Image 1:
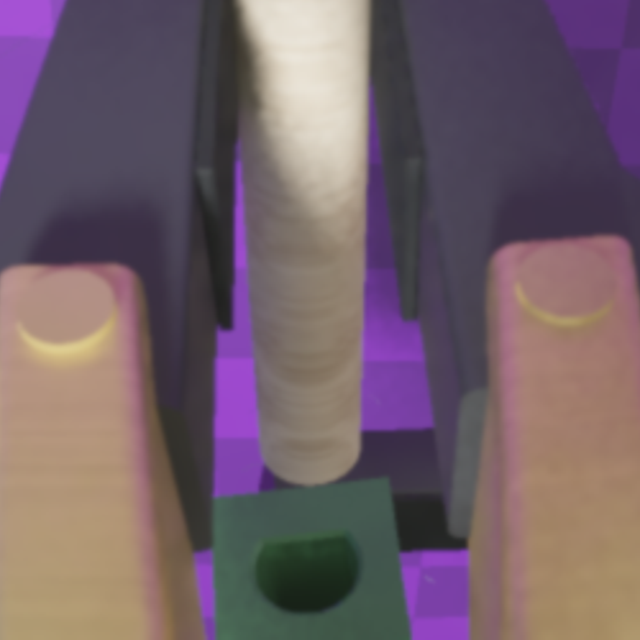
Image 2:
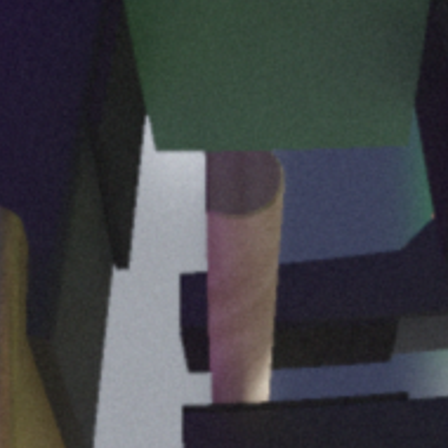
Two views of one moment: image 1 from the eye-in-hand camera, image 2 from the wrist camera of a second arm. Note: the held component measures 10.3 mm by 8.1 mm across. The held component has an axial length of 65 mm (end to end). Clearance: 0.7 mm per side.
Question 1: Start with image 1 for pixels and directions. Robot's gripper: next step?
Swing the held component's tail end 6° left and 3° to the near side, pivoting on its tip. Shift the held component 3.2 mm left and 4.6 mm to the near side. Then guide it straight in.
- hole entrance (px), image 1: (305, 565)
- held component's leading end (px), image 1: (309, 446)
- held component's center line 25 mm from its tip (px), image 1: (305, 275)
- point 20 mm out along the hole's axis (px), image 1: (283, 475)
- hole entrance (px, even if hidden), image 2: (278, 49)
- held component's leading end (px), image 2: (233, 175)
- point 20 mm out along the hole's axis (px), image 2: (282, 165)
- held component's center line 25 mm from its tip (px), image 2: (232, 297)
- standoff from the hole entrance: 17.3 mm
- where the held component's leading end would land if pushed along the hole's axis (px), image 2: (223, 75)
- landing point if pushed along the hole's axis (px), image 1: (325, 526)

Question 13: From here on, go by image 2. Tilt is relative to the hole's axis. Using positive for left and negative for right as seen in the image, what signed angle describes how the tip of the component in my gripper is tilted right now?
-4°

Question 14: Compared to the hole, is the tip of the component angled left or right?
Right.
